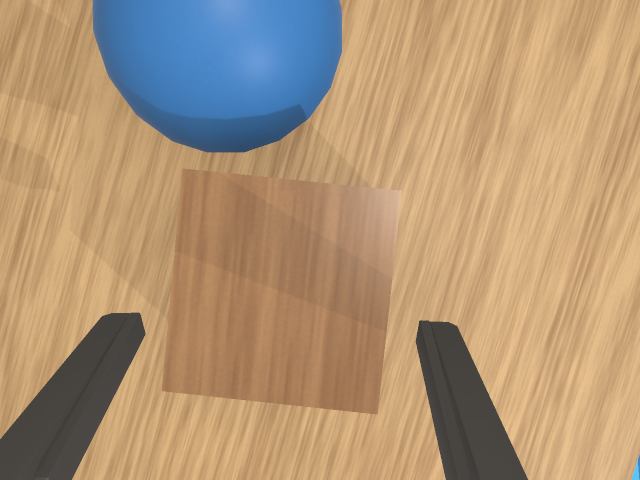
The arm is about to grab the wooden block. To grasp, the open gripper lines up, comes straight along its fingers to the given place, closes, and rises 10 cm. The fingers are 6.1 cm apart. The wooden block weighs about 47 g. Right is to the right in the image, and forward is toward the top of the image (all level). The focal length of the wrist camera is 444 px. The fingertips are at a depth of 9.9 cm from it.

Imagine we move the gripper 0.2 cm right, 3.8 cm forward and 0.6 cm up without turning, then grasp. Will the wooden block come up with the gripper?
No
